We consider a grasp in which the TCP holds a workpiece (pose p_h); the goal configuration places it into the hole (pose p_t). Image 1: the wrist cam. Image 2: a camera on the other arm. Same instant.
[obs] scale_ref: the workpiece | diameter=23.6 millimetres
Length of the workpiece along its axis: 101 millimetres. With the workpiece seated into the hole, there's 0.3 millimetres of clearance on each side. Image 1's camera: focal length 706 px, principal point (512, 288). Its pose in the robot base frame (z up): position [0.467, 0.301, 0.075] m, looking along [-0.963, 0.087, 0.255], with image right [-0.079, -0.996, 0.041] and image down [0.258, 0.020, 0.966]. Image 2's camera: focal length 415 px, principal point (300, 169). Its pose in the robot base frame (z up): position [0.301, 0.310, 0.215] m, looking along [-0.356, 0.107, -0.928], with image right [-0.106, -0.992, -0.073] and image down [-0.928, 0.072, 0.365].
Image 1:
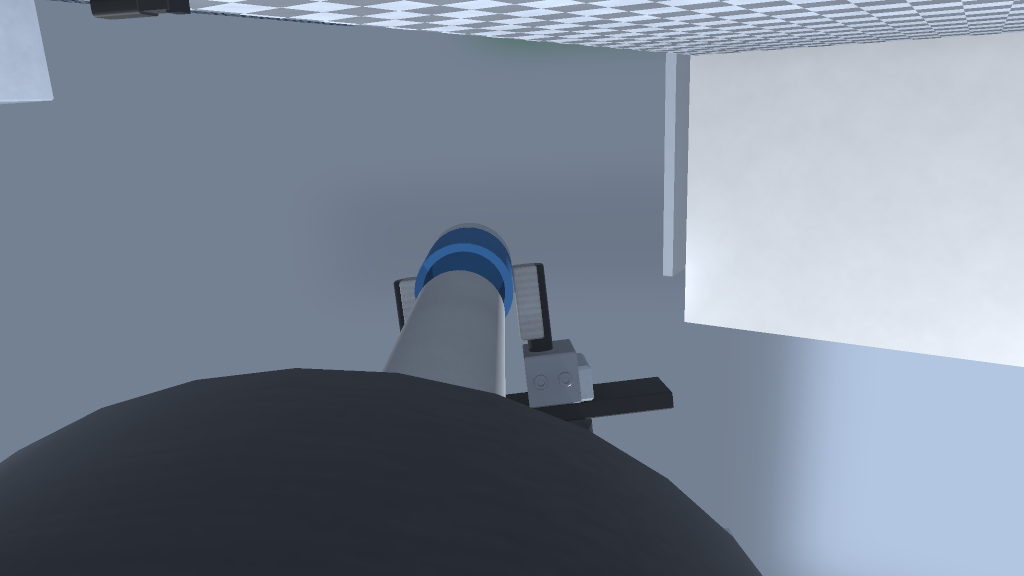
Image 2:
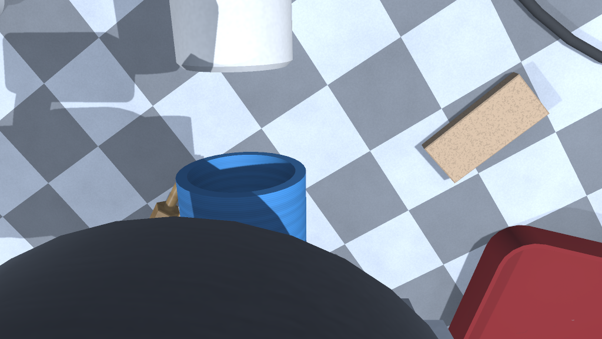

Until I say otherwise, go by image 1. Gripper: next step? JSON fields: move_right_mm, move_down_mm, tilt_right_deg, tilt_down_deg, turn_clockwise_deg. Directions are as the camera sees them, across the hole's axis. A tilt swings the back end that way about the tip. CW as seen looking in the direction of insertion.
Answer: {"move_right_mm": -0.2, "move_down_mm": 0.0, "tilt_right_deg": 0, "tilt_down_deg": 0, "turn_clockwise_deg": 0}
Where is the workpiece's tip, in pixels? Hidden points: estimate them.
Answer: (459, 313)
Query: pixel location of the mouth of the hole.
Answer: (464, 291)
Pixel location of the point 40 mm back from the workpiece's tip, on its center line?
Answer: (448, 365)
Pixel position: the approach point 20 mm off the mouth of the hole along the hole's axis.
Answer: (460, 309)
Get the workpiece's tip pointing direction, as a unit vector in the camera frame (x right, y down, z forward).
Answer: [-0.01, -0.23, 0.97]
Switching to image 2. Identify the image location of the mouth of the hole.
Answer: (242, 171)
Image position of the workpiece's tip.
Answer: (236, 65)
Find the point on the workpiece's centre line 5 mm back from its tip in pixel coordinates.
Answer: (234, 40)
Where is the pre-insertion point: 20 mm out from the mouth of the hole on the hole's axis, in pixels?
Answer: (236, 82)
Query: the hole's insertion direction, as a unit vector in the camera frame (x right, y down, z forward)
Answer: [0.01, 0.94, 0.35]
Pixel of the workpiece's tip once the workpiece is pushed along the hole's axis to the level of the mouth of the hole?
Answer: (242, 171)
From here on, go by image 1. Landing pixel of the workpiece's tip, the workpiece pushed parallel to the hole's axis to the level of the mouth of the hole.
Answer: (464, 291)
